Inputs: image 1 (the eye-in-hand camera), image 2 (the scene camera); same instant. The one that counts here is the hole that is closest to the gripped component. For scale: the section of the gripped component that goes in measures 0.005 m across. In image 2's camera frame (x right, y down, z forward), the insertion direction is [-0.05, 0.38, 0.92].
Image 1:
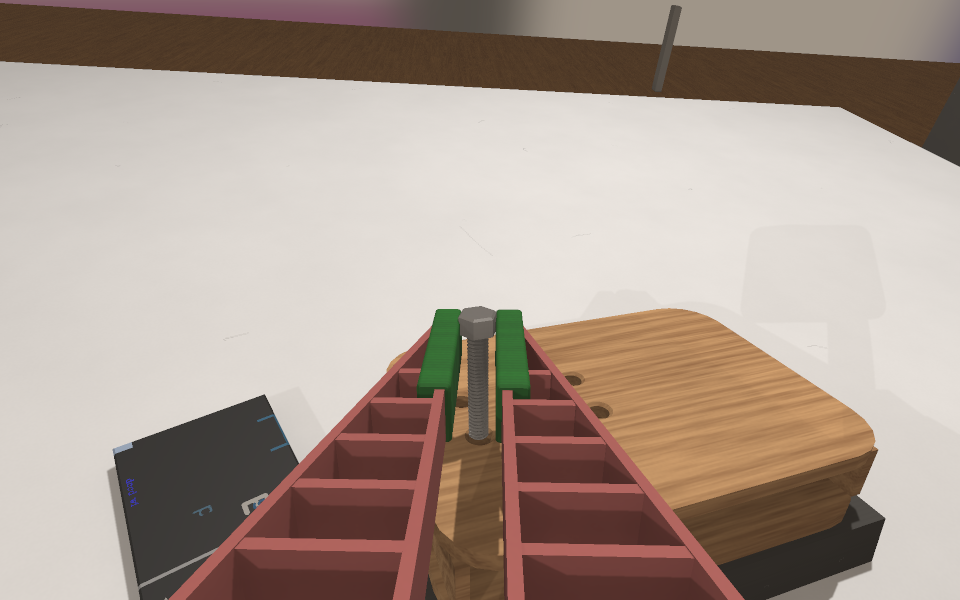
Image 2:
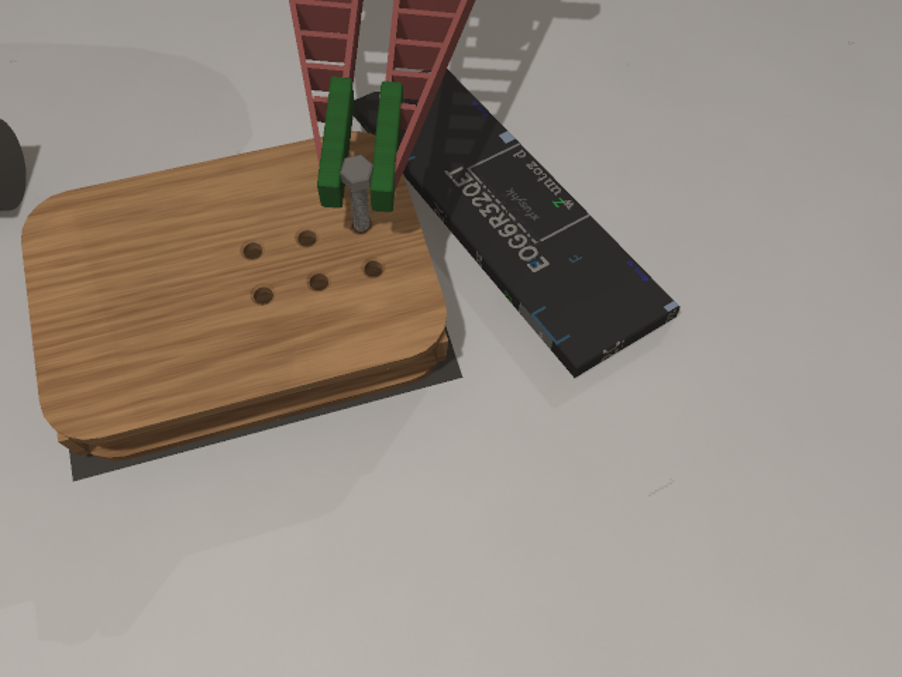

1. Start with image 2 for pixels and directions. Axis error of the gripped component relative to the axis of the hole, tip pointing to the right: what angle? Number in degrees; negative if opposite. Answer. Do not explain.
-0.3
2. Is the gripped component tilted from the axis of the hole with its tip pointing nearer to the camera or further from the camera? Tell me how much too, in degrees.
Further, 4.2°
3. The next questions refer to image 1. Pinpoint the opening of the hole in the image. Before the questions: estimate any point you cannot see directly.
[479, 435]
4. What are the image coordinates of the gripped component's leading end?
[478, 434]
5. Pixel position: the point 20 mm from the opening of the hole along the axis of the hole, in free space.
[480, 365]
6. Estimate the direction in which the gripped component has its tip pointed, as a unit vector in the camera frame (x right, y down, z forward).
[0.01, 0.93, 0.37]
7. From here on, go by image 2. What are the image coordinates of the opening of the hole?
[360, 224]
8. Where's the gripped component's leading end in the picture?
[361, 224]
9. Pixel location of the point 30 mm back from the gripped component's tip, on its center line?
[356, 172]
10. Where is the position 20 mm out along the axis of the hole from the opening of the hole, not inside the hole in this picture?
[356, 186]
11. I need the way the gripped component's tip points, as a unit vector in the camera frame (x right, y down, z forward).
[-0.06, 0.31, 0.95]
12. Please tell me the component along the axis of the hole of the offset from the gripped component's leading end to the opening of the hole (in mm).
0.3 mm
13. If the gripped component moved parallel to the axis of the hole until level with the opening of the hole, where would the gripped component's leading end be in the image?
[361, 224]
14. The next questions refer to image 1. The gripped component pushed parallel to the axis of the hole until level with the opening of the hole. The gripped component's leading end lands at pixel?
[478, 435]
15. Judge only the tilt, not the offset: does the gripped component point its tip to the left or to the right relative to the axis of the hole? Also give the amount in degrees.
Right, 1.0°
